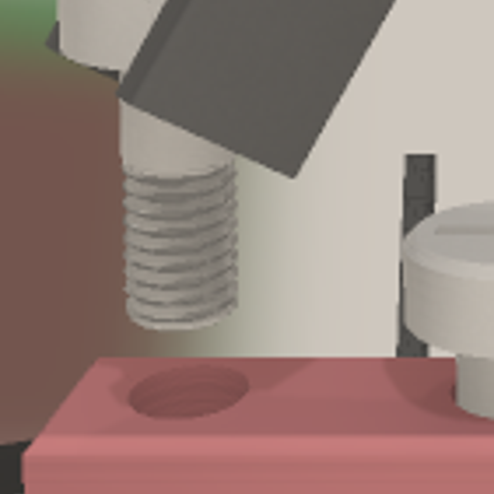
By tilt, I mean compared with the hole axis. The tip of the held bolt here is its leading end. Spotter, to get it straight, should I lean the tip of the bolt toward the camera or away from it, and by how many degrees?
Toward the camera, 4°
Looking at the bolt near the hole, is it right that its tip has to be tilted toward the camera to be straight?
Yes
